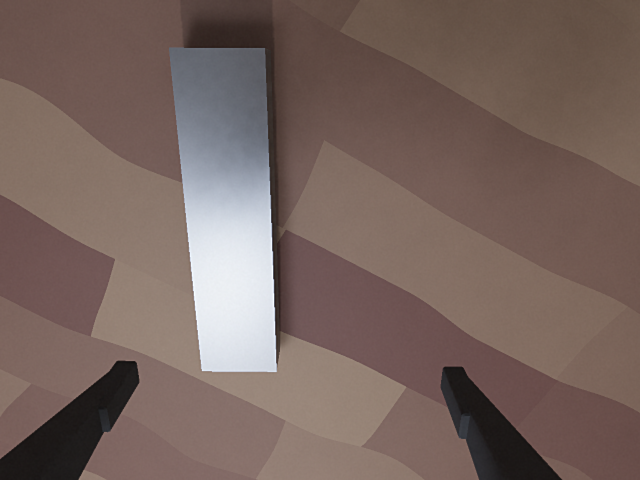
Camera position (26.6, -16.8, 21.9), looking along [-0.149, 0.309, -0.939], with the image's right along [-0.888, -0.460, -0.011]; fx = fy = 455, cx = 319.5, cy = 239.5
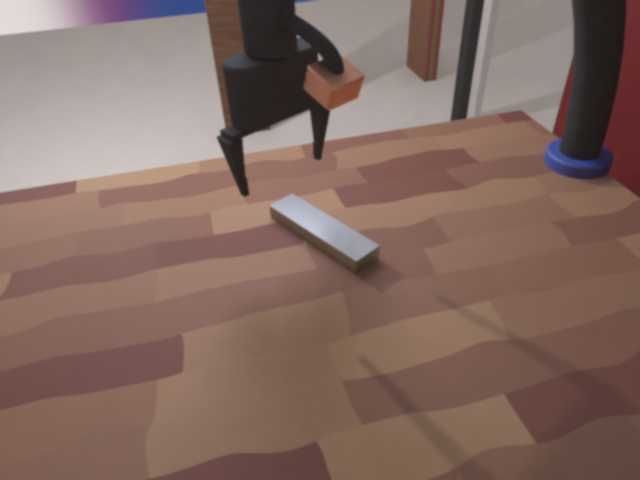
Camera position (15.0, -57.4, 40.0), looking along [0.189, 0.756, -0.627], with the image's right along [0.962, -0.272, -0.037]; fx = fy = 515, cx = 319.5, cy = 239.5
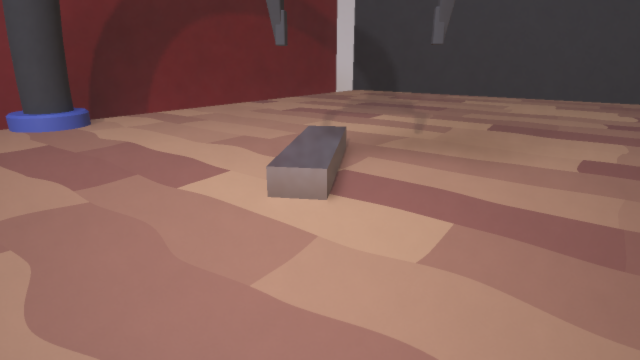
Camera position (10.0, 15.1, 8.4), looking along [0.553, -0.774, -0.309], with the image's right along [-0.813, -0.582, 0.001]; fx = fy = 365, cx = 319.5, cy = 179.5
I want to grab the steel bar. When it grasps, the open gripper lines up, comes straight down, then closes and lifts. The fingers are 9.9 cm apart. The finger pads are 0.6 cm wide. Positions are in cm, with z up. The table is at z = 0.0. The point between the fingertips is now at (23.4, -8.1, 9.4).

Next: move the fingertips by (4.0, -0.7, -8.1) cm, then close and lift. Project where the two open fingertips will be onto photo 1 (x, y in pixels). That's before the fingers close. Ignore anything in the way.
(130, 222) and (337, 225)

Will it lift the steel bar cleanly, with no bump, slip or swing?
Yes

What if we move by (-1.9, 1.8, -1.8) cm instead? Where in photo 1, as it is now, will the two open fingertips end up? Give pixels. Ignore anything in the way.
(188, 397) and (447, 402)

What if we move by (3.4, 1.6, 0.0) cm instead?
(24, 367) and (326, 372)
